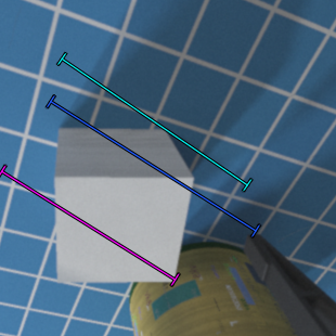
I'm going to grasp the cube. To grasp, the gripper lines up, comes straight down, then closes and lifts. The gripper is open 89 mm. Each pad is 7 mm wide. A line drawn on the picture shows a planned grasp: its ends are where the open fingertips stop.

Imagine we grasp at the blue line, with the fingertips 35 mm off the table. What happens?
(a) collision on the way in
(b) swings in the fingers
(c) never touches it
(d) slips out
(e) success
d
